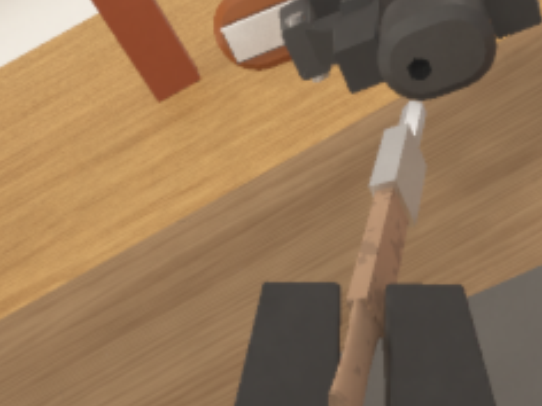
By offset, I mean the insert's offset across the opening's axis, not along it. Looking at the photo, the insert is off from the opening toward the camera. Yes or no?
No
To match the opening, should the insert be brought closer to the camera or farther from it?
Closer
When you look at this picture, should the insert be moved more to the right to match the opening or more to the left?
right
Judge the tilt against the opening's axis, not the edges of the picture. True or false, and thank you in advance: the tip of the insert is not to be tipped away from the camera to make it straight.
False
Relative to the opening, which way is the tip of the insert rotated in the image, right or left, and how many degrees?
Right, 7 degrees
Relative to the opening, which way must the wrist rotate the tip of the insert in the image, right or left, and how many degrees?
Left, 7 degrees
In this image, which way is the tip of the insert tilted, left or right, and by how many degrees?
Right, 7 degrees
